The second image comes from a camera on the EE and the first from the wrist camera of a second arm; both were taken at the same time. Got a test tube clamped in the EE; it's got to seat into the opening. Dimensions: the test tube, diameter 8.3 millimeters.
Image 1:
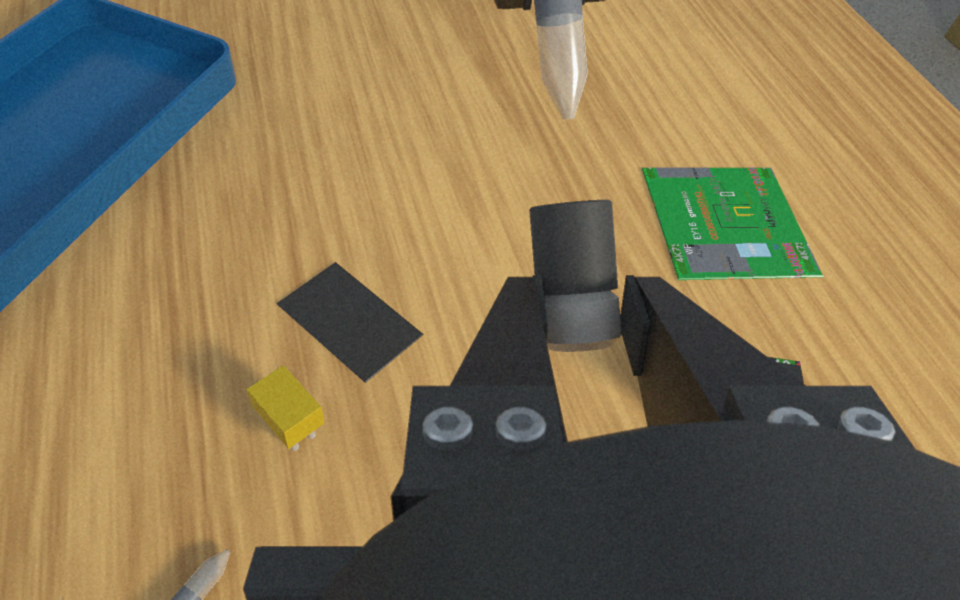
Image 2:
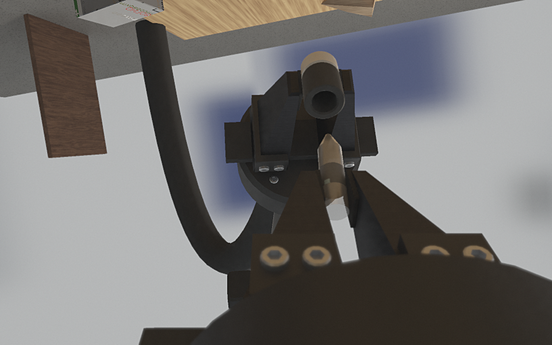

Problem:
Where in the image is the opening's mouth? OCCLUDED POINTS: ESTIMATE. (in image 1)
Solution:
(570, 203)
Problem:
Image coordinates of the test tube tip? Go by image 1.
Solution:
(568, 119)
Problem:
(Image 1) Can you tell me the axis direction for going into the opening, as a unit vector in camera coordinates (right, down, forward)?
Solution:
[0.09, 0.99, 0.08]
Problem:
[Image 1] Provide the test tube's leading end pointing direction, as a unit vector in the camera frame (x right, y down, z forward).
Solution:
[0.11, 0.98, 0.14]
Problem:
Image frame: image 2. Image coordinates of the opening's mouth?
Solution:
(324, 102)
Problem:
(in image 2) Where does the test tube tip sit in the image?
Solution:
(328, 135)
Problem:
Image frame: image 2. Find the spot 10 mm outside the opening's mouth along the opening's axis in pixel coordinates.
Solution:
(327, 118)
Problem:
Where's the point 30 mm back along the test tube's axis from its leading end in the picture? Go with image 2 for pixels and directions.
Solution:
(334, 200)
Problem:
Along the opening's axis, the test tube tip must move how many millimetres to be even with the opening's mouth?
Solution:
15 mm
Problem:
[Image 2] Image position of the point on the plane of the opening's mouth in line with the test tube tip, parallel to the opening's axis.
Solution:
(324, 111)
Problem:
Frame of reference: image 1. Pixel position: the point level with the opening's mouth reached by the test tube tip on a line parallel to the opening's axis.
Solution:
(574, 202)
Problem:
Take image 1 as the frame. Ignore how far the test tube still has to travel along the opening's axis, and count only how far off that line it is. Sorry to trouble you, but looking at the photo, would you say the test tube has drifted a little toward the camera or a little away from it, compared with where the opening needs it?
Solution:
toward
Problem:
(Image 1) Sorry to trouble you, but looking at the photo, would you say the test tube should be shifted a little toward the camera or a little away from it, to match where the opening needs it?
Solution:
away
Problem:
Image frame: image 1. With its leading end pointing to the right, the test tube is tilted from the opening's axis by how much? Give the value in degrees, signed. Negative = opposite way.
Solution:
1
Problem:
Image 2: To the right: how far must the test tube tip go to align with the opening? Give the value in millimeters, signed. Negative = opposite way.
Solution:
1
